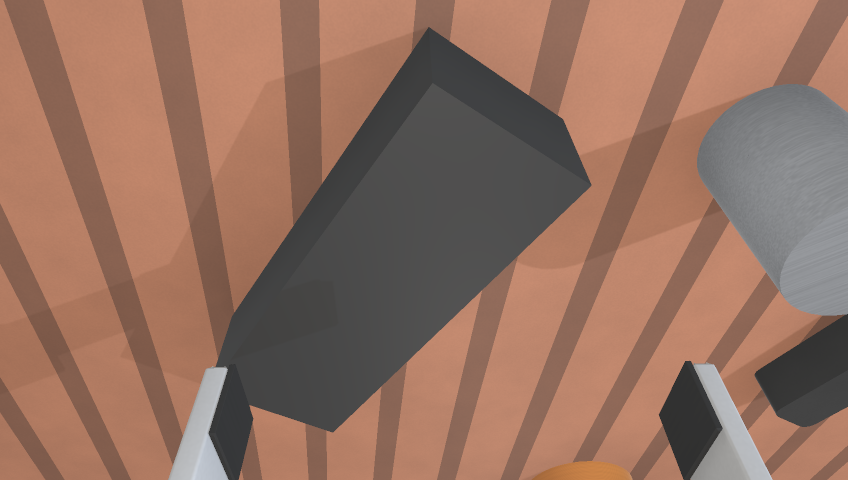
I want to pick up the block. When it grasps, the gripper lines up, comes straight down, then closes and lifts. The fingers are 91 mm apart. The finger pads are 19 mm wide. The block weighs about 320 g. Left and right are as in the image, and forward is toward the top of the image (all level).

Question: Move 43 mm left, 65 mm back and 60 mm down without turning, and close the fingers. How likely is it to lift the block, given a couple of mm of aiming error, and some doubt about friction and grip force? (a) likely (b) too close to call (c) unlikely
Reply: c
